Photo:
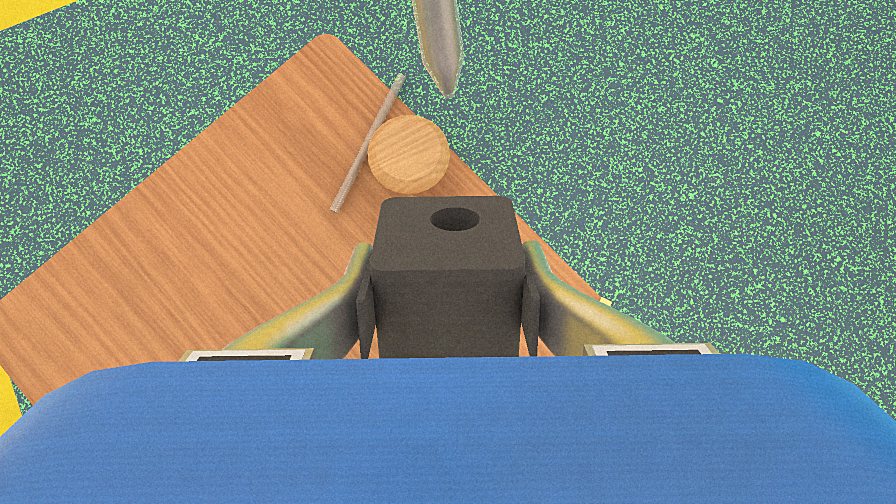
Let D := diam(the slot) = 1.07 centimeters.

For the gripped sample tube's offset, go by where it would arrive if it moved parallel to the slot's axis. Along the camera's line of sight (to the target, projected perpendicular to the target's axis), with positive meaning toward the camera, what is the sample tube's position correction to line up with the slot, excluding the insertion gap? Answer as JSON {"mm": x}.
{"mm": 4}

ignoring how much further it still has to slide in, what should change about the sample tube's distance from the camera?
make it closer

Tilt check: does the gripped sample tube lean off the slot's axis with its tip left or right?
Right

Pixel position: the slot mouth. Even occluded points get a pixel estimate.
[455, 218]

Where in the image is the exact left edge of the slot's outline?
[430, 219]

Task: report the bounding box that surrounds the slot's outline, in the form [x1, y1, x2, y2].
[430, 207, 480, 231]

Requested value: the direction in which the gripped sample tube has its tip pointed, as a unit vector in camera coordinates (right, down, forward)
[0.15, 0.83, 0.54]

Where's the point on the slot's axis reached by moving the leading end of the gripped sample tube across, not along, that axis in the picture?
[454, 102]

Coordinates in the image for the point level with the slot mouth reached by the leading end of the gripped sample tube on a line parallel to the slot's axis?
[450, 210]

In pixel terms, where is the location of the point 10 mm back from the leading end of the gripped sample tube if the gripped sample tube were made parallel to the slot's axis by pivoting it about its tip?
[448, 43]
